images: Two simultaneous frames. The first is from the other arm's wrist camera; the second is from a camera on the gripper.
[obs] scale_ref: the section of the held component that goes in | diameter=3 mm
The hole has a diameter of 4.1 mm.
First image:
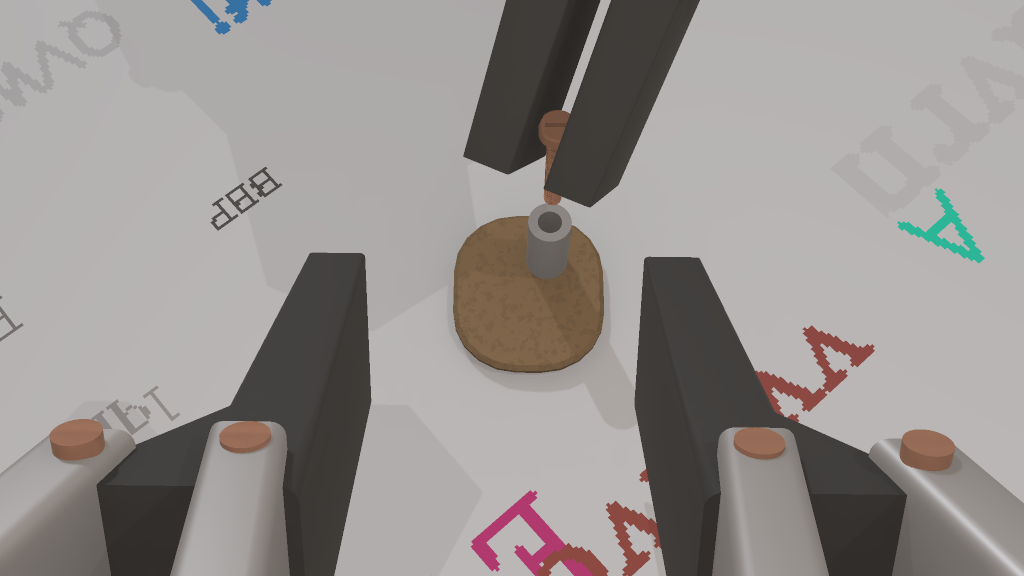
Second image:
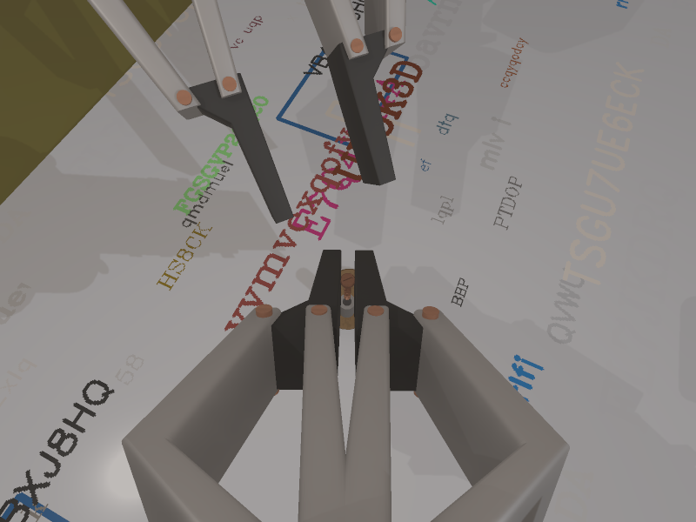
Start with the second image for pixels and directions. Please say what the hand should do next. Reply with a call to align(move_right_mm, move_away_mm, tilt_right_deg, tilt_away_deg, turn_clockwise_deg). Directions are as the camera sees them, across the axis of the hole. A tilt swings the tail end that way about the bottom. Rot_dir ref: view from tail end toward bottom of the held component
align(0.0, 0.3, 0, 0, 0)
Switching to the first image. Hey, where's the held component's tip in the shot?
x=552, y=198
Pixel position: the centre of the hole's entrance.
x=549, y=222
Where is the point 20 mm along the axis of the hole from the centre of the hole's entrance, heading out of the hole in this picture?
x=555, y=160
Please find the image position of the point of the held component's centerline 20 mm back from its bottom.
x=557, y=130
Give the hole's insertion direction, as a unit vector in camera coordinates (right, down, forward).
[-0.01, 0.42, 0.91]
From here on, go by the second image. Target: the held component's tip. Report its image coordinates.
x=347, y=296
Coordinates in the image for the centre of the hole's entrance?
x=347, y=301
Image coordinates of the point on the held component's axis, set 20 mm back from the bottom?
x=347, y=280
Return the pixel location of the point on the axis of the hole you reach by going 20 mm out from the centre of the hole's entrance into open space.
x=347, y=286
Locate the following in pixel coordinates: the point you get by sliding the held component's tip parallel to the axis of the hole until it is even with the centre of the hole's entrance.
x=347, y=302
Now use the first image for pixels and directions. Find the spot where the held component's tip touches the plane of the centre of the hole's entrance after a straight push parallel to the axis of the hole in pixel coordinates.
x=550, y=220
